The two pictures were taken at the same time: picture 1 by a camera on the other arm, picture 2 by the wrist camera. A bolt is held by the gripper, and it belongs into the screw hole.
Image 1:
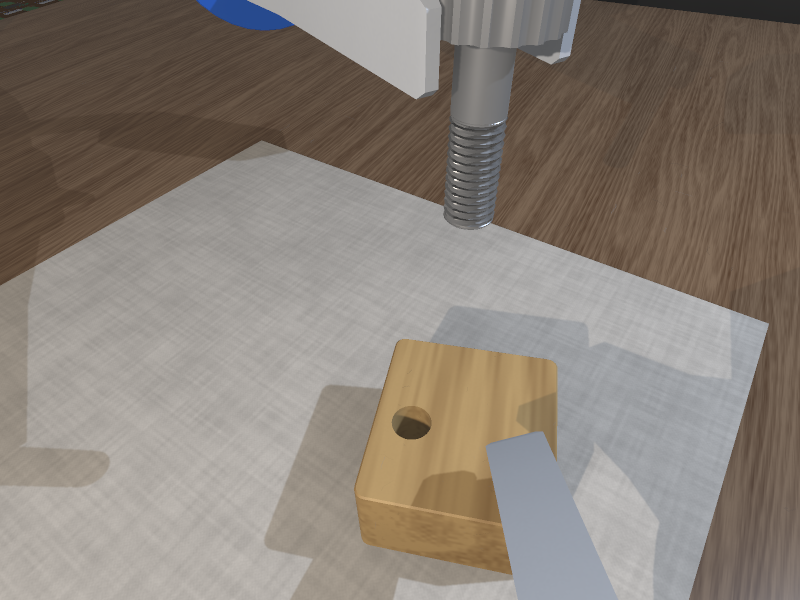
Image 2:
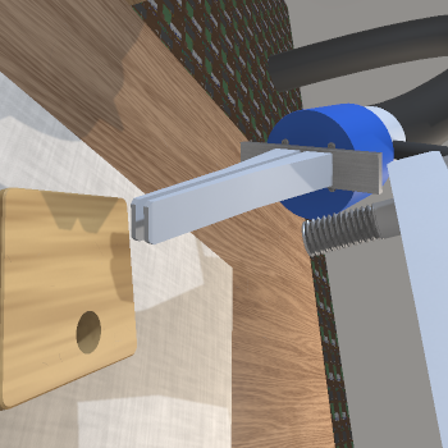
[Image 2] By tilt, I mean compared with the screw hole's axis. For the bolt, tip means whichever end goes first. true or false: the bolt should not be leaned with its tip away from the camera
true
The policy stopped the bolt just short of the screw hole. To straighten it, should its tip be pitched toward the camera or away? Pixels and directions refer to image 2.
Its tip should be pitched toward the camera.
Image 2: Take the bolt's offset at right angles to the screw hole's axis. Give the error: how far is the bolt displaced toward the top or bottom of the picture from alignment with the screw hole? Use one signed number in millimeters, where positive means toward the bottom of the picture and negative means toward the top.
-13.2 mm
